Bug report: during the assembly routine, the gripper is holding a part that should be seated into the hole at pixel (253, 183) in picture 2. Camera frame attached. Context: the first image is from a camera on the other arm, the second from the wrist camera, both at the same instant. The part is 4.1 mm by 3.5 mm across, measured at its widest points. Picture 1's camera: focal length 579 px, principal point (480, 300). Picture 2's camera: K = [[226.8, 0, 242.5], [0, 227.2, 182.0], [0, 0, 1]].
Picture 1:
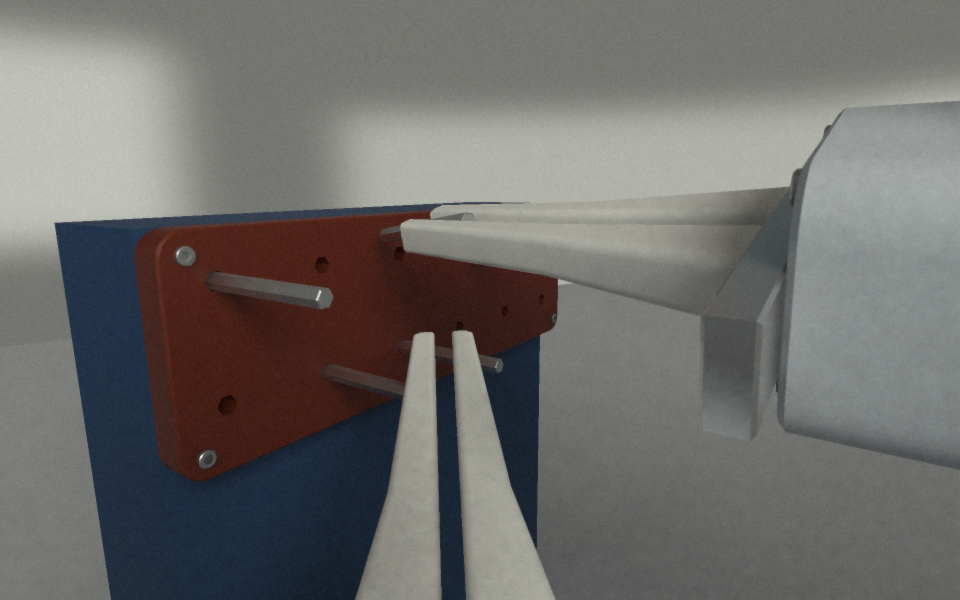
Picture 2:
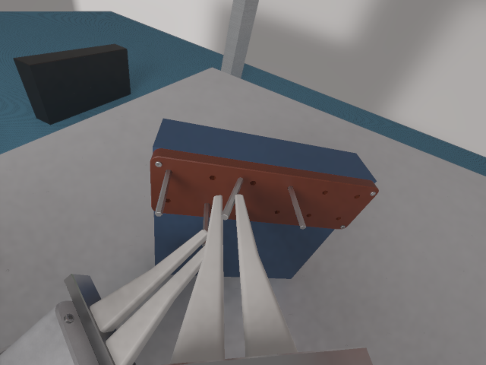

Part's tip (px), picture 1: (385, 235)
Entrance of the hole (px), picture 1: (399, 253)
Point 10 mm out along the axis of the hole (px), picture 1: (425, 256)
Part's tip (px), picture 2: (240, 179)
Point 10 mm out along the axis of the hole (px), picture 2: (254, 193)
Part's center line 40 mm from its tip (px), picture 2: (224, 217)
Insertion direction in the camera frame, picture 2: [-0.08, -0.69, 0.72]
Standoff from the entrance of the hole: 0.0053 m
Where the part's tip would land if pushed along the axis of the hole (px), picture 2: (240, 174)
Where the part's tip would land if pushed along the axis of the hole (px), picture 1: (371, 234)
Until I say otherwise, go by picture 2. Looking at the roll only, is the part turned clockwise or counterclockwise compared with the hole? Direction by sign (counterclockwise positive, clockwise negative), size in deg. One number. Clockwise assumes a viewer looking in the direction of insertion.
-8
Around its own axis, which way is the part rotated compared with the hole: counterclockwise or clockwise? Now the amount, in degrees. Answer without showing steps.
Clockwise, 8°
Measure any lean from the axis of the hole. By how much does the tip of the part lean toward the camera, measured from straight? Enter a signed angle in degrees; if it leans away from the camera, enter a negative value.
-15°
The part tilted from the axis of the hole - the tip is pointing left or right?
Right
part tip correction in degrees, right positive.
-14
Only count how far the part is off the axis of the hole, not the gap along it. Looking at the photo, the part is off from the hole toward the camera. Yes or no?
Yes
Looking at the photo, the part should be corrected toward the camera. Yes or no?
No
